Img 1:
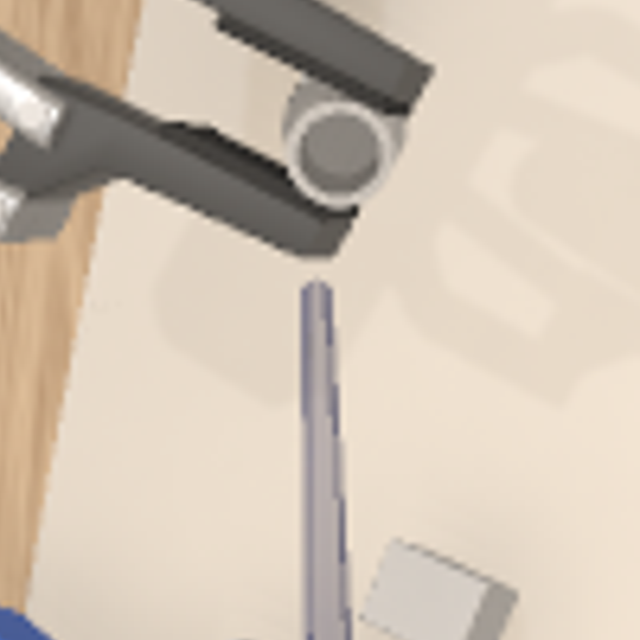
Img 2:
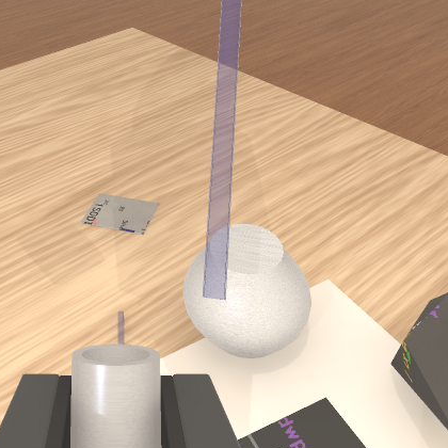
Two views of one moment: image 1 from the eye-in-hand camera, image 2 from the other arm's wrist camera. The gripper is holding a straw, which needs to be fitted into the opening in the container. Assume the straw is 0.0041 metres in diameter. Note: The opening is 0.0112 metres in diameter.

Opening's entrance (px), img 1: [339, 154]
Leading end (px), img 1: [316, 294]
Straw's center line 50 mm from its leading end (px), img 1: [321, 427]
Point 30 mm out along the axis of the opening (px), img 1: [336, 174]
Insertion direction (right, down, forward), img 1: [0.02, -0.40, 0.91]
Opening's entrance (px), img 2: [115, 354]
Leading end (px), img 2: [214, 298]
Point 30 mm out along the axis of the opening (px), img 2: [115, 170]
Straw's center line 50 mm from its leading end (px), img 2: [229, 40]
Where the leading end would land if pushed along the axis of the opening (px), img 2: [215, 346]
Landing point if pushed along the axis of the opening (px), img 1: [318, 286]

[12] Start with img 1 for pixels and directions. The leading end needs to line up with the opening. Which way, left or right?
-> Right

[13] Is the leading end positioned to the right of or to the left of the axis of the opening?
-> Left

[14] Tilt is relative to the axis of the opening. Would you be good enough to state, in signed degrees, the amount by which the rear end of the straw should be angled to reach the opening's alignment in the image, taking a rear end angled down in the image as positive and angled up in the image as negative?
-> -8.6°

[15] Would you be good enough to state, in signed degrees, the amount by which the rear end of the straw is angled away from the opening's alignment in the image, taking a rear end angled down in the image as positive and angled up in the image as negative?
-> +8.6°

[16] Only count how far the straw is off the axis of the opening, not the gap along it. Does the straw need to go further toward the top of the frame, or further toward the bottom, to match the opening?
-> Further toward the top

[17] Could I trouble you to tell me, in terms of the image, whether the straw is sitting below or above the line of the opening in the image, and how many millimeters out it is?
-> Below, 18.1 mm

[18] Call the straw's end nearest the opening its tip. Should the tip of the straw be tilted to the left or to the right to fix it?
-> The tip should be tilted to the right.

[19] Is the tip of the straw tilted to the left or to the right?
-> The tip is tilted to the left.
